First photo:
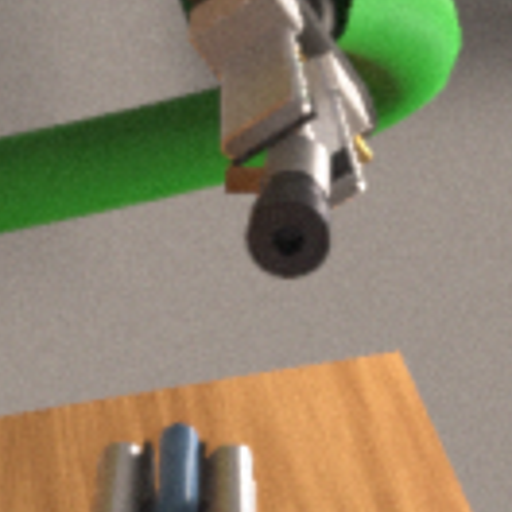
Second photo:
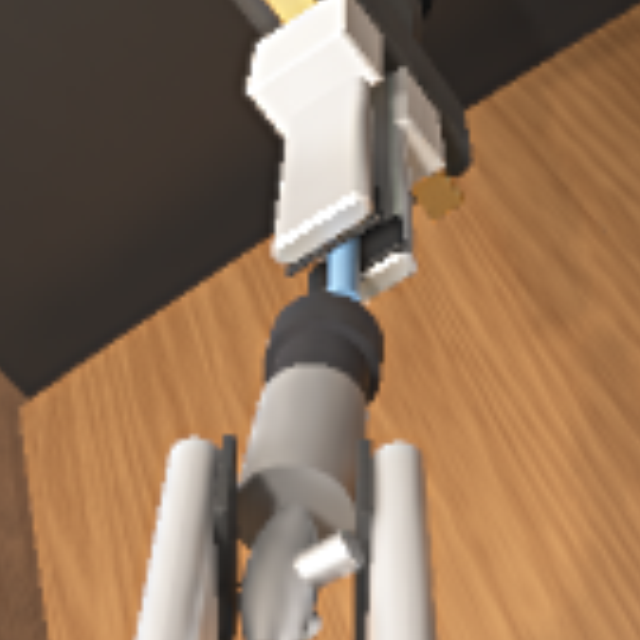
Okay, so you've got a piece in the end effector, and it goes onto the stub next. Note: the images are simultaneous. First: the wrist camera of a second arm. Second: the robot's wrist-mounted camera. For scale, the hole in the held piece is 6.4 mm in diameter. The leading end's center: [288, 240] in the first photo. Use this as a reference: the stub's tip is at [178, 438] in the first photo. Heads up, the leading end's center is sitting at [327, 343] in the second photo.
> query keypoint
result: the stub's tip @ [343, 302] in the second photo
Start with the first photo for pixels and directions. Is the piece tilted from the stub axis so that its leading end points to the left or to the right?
Left
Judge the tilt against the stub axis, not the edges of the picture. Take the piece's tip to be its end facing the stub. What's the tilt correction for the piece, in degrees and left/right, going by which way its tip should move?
6° right
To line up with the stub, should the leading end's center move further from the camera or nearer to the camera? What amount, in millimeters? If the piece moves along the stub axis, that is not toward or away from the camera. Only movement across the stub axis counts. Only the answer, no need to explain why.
Further, 10 mm
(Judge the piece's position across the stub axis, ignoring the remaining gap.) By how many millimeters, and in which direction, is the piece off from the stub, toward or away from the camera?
10 mm toward the camera
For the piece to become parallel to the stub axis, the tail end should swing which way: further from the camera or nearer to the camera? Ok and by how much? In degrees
Nearer, 1°
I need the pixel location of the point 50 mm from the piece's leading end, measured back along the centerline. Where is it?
[297, 157]
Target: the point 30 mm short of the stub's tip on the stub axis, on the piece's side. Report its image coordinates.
[183, 344]
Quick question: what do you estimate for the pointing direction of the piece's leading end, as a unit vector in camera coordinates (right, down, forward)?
[-0.10, 0.56, -0.82]
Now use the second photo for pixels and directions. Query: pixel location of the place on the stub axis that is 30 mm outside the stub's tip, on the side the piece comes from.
[341, 391]
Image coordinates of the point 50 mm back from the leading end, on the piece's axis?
[288, 544]
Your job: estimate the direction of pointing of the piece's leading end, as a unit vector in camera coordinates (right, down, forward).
[0.08, -0.55, 0.83]
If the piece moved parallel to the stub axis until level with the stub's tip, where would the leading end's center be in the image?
[333, 192]
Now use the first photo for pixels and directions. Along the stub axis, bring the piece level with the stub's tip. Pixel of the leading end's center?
[307, 379]
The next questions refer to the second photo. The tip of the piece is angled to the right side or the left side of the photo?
It is angled to the right side.
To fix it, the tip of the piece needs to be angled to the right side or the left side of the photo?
It needs to be angled to the left side.
